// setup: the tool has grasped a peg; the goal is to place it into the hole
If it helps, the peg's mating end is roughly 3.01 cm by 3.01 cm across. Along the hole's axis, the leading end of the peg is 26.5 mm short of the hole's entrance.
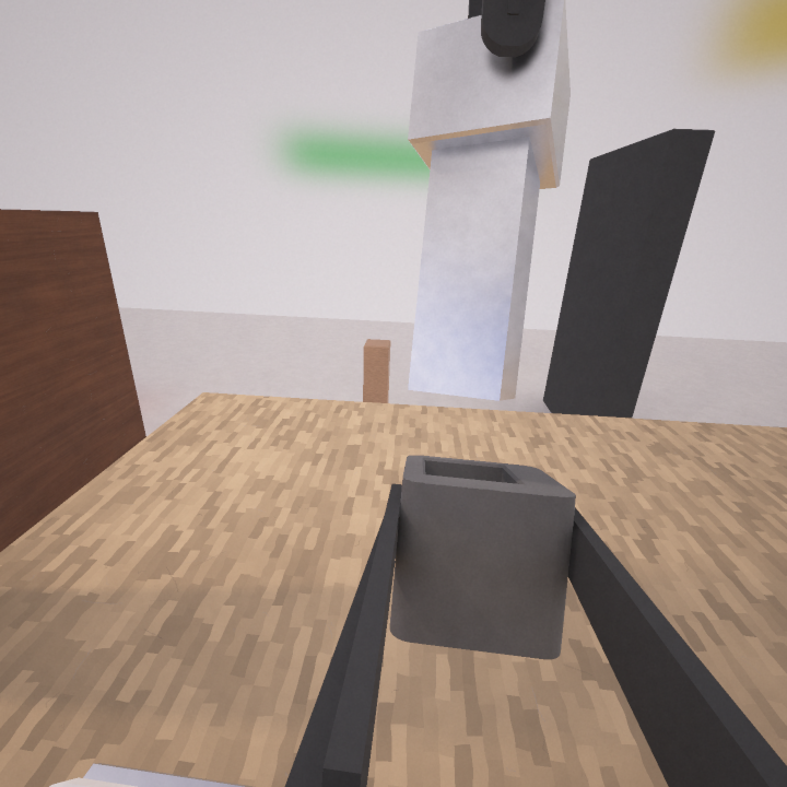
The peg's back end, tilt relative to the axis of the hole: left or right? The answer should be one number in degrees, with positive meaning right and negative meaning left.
1.0
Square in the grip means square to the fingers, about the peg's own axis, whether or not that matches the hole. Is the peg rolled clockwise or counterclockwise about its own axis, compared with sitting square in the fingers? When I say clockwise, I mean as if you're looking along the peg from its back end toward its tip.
clockwise
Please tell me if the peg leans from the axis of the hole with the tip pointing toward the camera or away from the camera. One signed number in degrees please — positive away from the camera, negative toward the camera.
1.9
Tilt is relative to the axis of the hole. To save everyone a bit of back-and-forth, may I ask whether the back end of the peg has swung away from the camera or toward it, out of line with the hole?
Toward
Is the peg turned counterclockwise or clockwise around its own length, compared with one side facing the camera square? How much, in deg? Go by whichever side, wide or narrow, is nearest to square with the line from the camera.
clockwise, 15.1°
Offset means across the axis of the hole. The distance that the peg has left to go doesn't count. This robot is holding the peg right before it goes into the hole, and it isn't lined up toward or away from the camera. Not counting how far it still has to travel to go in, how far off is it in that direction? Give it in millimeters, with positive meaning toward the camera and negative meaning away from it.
+3.2 mm
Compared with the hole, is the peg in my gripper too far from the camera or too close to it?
It's too close to the camera.
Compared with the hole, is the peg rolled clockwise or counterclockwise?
clockwise
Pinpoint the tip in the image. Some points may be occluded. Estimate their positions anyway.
[464, 394]
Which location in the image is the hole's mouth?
[468, 469]
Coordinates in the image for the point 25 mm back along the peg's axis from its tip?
[472, 322]
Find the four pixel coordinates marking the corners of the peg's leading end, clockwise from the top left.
[407, 389], [437, 389], [515, 398], [499, 400]
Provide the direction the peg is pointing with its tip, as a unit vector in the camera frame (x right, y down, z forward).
[-0.10, 0.99, 0.06]
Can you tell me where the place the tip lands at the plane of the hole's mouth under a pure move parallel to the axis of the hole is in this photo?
[457, 469]
